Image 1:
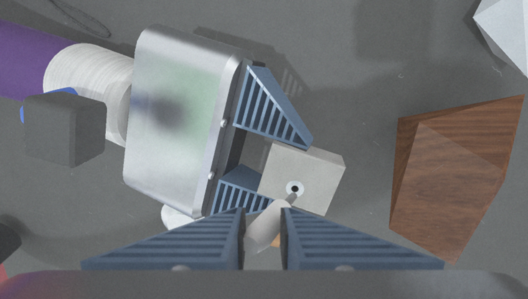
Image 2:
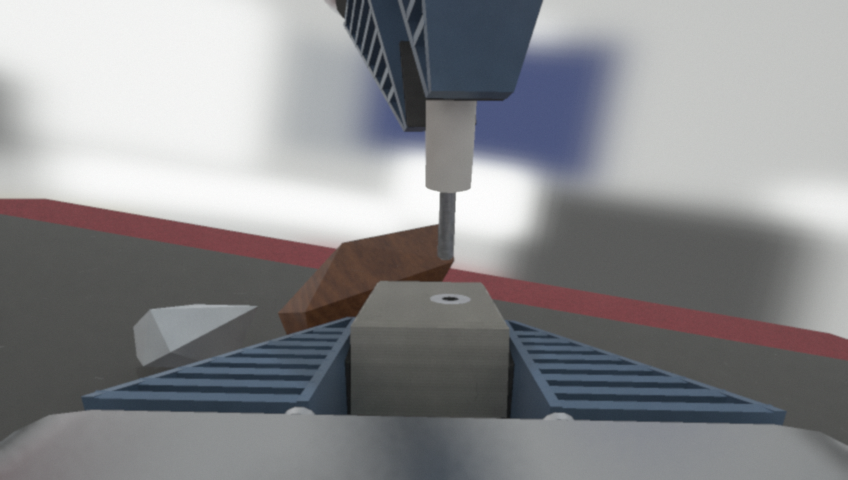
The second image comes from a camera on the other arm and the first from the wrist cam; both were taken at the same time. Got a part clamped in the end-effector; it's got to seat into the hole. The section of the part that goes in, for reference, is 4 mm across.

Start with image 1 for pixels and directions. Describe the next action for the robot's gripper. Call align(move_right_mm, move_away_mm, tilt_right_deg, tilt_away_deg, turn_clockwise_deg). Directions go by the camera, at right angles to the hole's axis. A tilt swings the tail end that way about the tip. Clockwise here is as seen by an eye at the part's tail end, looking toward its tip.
align(0.1, 1.4, 16, 3, 0)

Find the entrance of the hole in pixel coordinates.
(294,188)

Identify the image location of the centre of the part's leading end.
(294,195)

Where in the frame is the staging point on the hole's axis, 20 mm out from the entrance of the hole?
(292,207)

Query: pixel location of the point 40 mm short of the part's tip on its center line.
(260,234)

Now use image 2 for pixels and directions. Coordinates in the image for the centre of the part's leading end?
(445,257)

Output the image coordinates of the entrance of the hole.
(450,298)

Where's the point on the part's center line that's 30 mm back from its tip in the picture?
(450,132)

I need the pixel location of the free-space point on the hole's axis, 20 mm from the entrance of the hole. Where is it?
(451,218)

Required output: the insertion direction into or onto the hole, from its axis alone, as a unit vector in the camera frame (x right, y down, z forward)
[-0.01, 0.99, 0.11]

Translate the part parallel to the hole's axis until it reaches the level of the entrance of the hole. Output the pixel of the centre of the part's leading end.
(444,299)

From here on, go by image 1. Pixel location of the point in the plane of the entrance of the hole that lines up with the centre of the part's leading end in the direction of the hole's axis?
(295,186)
